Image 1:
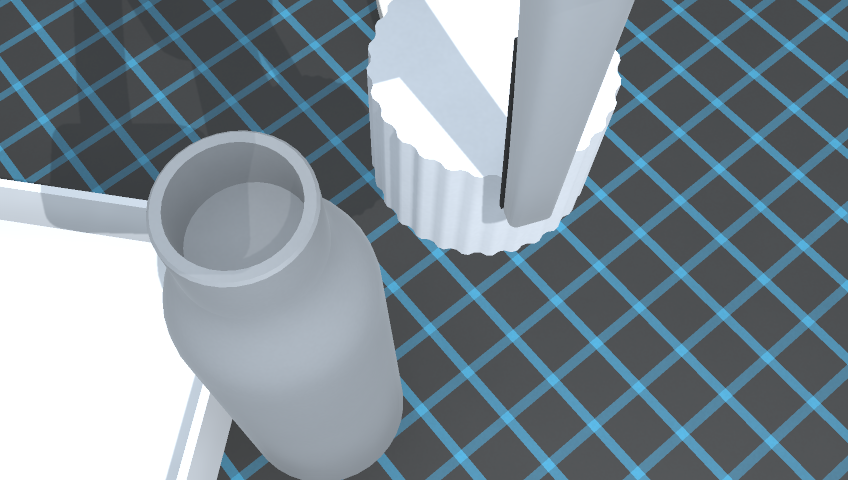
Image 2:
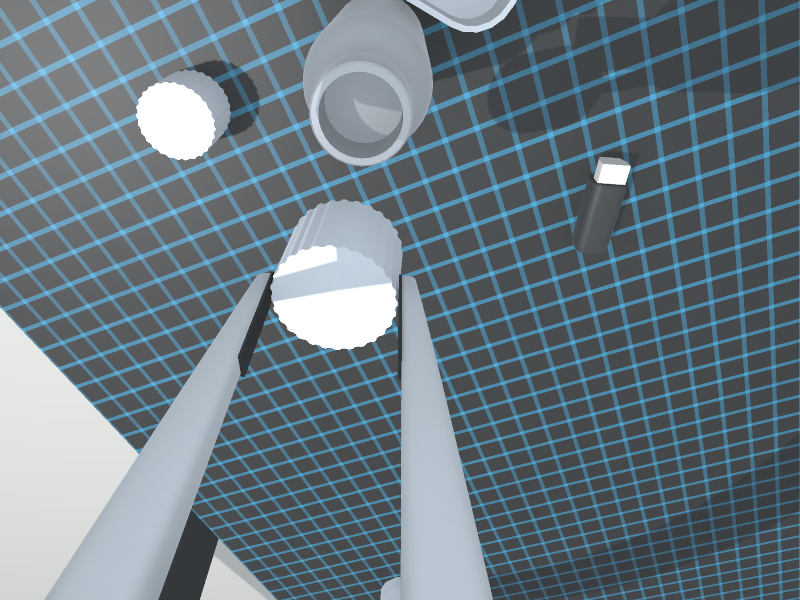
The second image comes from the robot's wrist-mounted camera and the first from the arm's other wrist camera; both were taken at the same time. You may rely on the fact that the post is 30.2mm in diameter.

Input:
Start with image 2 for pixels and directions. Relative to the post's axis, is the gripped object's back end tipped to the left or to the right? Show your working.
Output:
Leading end at [347, 250]
20 mm back along its center line: [338, 284]
If it were straight, that would be at [341, 282]
The difference has a component of 2.8 px to the left
At about 3.37 px/mm, that's 2.8 / 3.37 = 0.8 mm
Its back end leans asin(0.8 / 20) = 2° that way, so its leading end points to the right
Final answer: Left

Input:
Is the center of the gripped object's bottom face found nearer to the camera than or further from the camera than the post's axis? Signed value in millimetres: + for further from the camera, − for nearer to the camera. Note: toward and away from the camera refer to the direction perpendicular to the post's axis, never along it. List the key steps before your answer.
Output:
Image 2: leading end at [347, 250], post at [360, 116]
Image 1: leading end at [479, 156], post at [232, 204]
Let g be the gap along the axis, d the offset away from image 2's camera, and s the offset to the right in image 2
s ≈ 3.9 mm
In image 2 it looks 41.8 mm out along the axis: 0.26 g + 0.96 d - 0.04 s = 41.8
In image 1 it looks -9.5 mm out along the axis: 0.49 g - 0.32 d + 0.81 s = -9.5
Solving: g = 2.3 mm, d = 43.1 mm
Final answer: +43.1

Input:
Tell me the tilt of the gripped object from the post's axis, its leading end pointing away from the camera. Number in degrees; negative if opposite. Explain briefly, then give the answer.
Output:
If it were straight, the gripped object would be seen about 28° from end-on
It's seen about 31° from end-on
Its back end leans 31 - 28 = 3° further from the camera, so its leading end points nearer to the camera
Final answer: -3

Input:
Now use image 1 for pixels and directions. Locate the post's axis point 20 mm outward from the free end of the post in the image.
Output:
[205, 145]

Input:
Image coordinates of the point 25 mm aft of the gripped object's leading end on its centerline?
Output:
[491, 77]

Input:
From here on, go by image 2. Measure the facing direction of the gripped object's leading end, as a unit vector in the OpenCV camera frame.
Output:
[0.06, -0.58, 0.82]

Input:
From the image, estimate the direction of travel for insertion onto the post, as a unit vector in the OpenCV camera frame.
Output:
[0.00, -0.54, 0.84]

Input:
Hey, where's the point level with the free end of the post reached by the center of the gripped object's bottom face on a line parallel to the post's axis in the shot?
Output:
[347, 247]

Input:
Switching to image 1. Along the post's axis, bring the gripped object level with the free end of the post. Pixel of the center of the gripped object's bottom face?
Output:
[478, 163]

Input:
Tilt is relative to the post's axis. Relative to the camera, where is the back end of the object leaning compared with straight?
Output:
Toward the camera
